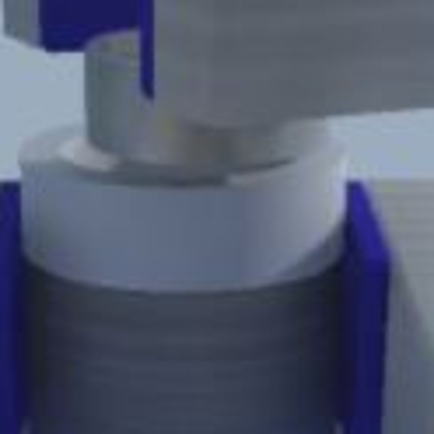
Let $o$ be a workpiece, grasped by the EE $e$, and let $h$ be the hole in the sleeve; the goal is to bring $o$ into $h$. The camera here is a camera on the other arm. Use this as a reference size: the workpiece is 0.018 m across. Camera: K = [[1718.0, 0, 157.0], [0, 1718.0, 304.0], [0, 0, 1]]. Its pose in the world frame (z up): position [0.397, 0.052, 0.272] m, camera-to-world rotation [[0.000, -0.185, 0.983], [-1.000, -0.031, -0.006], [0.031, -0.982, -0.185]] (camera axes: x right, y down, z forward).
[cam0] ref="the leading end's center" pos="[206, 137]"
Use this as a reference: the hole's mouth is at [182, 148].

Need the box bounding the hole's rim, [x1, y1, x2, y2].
[68, 124, 297, 175]

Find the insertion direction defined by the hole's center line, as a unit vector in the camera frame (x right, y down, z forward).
[0.00, 0.95, 0.31]

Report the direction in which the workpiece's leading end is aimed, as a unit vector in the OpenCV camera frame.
[0.00, 0.95, 0.31]

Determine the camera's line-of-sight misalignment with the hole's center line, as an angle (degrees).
77

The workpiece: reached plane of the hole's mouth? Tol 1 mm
no

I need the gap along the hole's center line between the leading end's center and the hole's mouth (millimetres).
3.0

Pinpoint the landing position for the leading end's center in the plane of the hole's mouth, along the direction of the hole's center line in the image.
[206, 177]

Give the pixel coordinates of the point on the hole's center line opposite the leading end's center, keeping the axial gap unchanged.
[182, 110]

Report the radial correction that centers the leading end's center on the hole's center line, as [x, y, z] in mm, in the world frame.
[9.6, 1.7, 1.2]

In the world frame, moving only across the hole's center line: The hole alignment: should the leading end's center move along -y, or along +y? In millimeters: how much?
1.7 mm +y

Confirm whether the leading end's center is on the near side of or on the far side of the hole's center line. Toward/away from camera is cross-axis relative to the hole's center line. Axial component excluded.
near side

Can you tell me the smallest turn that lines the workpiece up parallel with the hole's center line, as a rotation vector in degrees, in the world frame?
[0, 0, 0]

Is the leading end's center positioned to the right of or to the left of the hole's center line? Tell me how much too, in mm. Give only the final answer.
1.9 mm right

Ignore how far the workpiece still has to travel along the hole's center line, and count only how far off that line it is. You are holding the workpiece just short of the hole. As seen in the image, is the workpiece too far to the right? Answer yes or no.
Yes

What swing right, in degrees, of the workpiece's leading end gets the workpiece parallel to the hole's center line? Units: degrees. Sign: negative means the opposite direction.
0

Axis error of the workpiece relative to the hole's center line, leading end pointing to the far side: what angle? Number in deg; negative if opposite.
0
